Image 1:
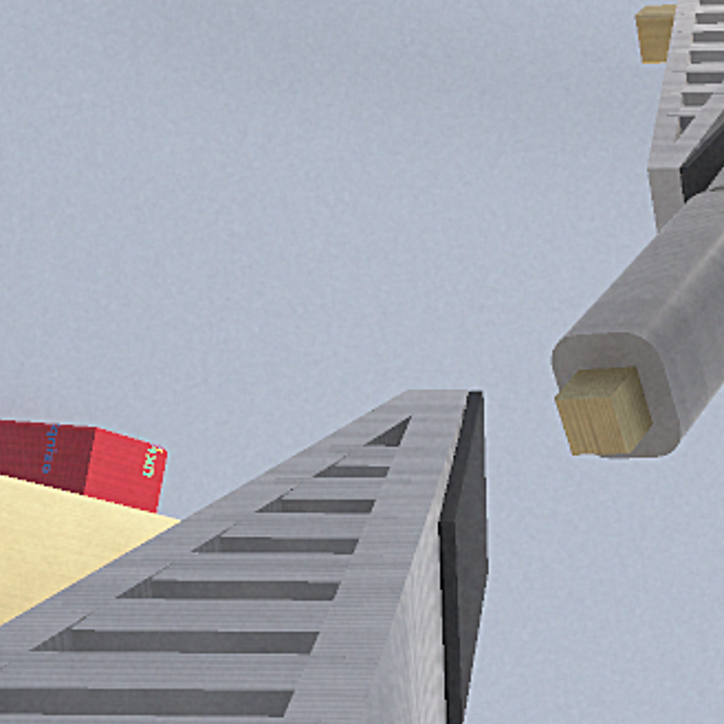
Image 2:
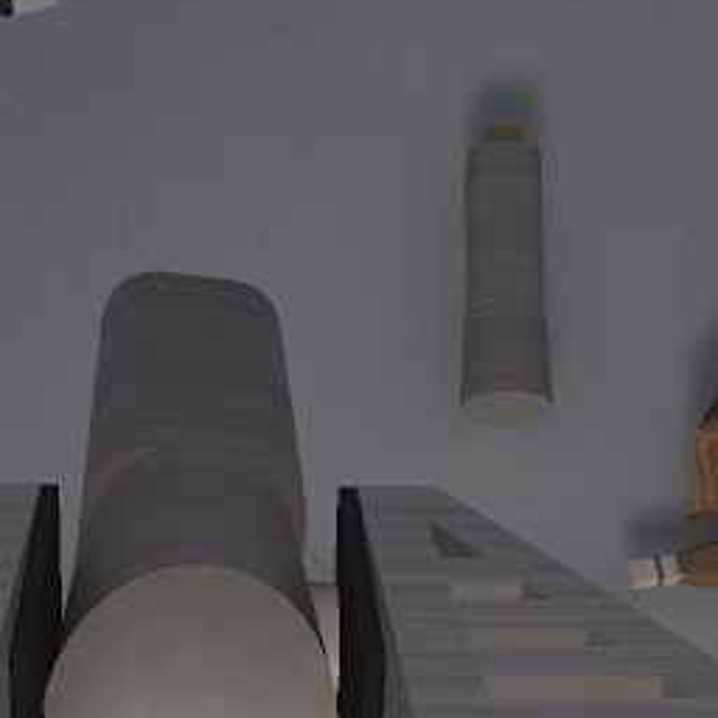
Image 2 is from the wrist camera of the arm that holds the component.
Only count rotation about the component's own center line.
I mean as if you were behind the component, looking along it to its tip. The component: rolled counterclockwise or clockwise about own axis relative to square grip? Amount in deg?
7° clockwise
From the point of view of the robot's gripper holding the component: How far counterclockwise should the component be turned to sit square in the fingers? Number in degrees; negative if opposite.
+7
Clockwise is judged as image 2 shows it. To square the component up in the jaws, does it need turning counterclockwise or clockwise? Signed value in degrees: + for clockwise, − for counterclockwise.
-7
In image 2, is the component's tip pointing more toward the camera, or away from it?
away
